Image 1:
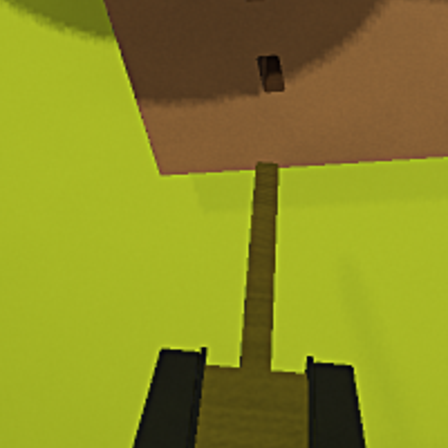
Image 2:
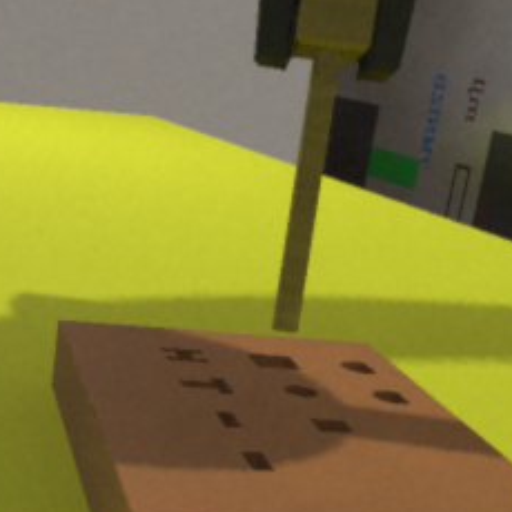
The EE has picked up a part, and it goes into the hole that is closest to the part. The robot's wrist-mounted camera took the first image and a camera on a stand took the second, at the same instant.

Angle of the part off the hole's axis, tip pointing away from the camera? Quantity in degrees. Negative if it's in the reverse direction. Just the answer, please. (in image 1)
14
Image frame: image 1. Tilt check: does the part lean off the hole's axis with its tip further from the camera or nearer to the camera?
Further
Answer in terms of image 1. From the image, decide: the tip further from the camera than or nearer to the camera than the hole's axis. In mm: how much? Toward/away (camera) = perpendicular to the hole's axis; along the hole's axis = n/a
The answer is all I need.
2 mm further
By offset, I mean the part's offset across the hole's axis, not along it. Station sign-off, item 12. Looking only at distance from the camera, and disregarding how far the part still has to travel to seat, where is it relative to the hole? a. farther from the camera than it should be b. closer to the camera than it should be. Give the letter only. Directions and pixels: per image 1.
a
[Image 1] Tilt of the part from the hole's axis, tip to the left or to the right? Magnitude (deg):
1 degree left
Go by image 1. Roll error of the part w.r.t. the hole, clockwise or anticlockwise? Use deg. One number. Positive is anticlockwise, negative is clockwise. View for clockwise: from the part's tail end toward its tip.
-13
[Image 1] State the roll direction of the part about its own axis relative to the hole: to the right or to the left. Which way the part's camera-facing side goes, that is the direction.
Right
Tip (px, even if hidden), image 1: x=265, y=183
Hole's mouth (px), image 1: x=271, y=74
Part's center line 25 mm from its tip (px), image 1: x=260, y=275
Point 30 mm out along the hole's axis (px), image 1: x=261, y=189
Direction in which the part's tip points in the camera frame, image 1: [0.03, -0.39, 0.92]
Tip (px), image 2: x=284, y=331
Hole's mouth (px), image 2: x=257, y=461
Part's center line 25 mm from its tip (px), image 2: x=305, y=194
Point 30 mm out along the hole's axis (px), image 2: x=282, y=309
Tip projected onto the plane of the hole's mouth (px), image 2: x=261, y=465
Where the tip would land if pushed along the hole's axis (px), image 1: x=273, y=82
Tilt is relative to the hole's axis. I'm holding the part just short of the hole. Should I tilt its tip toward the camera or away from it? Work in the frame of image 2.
Away from the camera.
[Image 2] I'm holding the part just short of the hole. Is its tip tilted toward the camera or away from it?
Toward the camera.
